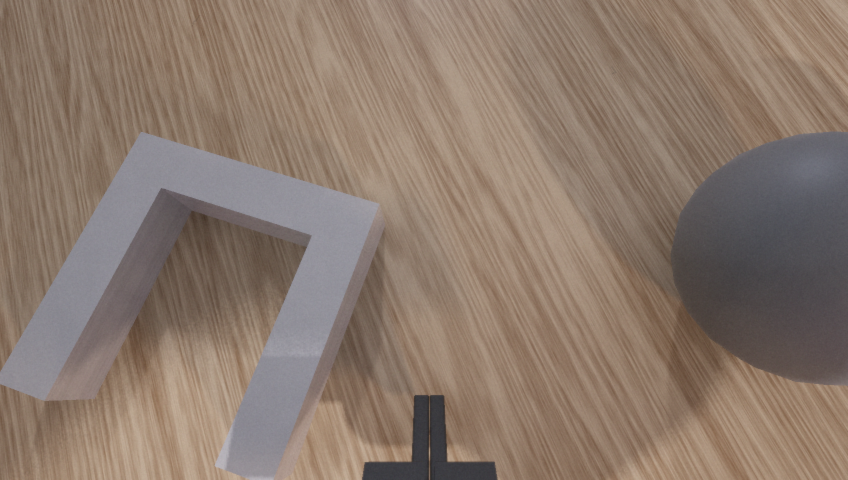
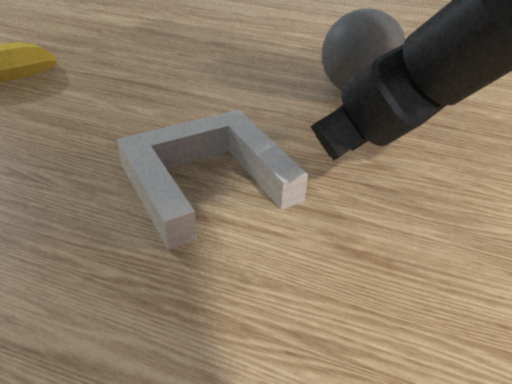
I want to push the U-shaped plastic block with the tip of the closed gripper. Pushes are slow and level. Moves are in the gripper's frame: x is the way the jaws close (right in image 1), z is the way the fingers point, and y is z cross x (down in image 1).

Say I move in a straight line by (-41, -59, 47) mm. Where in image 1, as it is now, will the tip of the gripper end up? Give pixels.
(315, 194)

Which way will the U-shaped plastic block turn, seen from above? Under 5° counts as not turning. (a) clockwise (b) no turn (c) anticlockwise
c
